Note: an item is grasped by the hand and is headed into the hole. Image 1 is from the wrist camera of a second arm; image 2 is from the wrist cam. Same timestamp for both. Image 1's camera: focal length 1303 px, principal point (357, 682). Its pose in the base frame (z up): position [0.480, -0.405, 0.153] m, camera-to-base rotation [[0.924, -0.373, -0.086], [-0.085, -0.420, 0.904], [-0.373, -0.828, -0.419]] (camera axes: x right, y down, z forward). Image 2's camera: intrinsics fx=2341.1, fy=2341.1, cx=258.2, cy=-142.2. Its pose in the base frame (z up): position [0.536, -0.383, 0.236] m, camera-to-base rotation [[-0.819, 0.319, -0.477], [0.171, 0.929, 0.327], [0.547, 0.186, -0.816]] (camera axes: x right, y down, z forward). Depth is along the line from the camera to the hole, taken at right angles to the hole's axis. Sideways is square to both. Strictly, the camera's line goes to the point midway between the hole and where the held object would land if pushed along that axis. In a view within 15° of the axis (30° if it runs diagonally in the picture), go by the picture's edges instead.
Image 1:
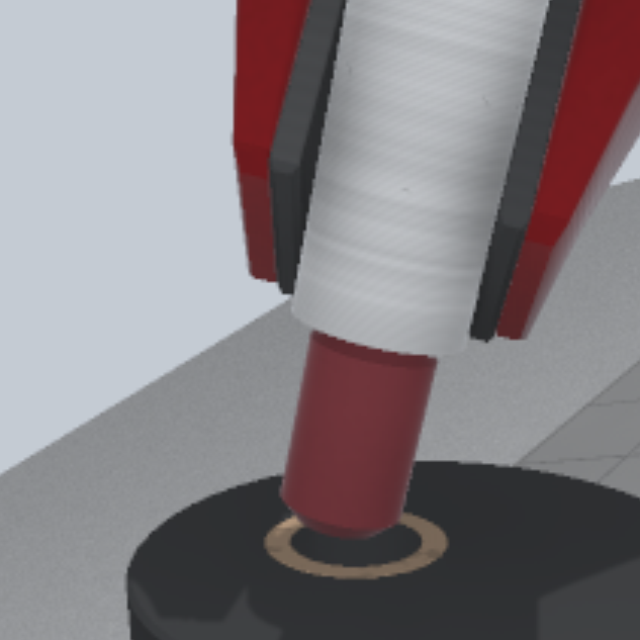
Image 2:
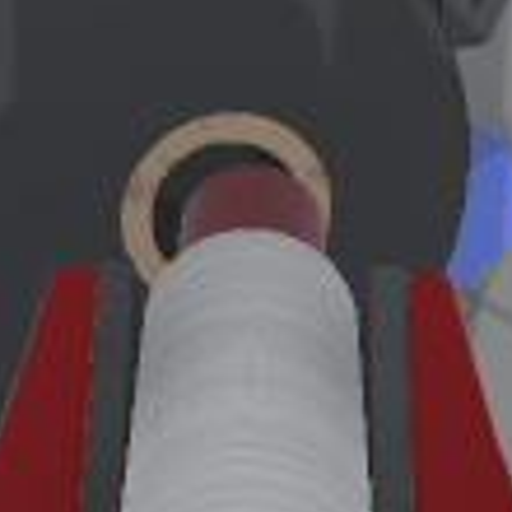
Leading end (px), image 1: (337, 521)
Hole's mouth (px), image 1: (356, 540)
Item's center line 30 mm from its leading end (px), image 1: (433, 67)
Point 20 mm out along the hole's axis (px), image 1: (355, 252)
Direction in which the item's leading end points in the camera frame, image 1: [-0.20, 0.86, 0.46]
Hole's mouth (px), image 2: (226, 213)
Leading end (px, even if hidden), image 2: (252, 223)
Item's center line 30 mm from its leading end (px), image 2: (247, 478)
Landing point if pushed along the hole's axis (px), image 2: (248, 214)
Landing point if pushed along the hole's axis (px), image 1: (337, 539)
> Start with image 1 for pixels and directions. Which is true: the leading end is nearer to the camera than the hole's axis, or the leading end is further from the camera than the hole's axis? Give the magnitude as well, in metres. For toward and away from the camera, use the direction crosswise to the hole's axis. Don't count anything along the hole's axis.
Further, 0.0003 m
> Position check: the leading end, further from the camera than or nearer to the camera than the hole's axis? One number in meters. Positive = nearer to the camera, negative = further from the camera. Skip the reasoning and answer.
-0.0003
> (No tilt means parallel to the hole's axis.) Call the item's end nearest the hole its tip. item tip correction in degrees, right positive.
12
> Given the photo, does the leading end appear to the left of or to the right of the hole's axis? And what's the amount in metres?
Left, 0.0013 m
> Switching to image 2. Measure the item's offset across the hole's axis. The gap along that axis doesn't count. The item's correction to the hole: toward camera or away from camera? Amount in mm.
Toward camera, 0.7 mm.
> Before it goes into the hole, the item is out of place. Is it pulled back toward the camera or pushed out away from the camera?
Pushed out
